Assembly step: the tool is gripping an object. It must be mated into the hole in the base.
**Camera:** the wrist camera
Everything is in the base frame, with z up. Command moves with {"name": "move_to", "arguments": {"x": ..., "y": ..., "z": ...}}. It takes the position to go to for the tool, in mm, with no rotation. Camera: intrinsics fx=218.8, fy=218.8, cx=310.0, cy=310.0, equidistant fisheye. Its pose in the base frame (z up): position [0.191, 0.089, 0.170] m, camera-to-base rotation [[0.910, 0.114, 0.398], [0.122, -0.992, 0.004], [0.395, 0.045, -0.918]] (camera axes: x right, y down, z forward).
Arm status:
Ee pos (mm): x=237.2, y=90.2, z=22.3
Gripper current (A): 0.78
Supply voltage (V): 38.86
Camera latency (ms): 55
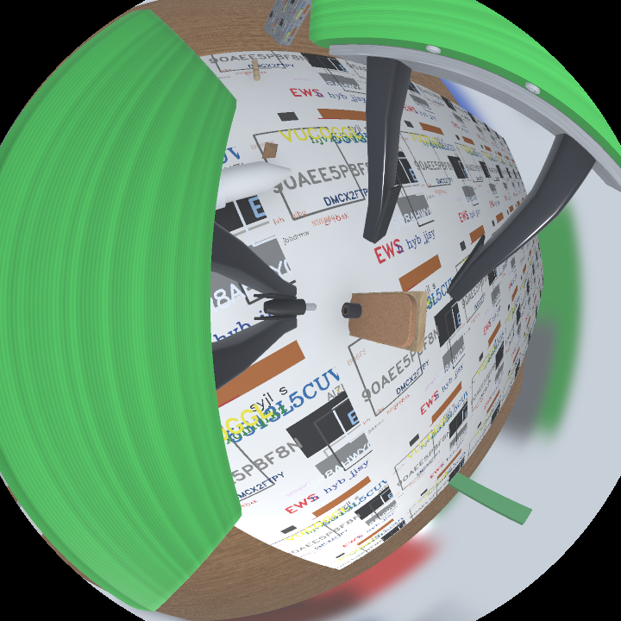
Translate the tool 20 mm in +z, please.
{"name": "move_to", "arguments": {"x": 237.2, "y": 90.2, "z": 42.3}}
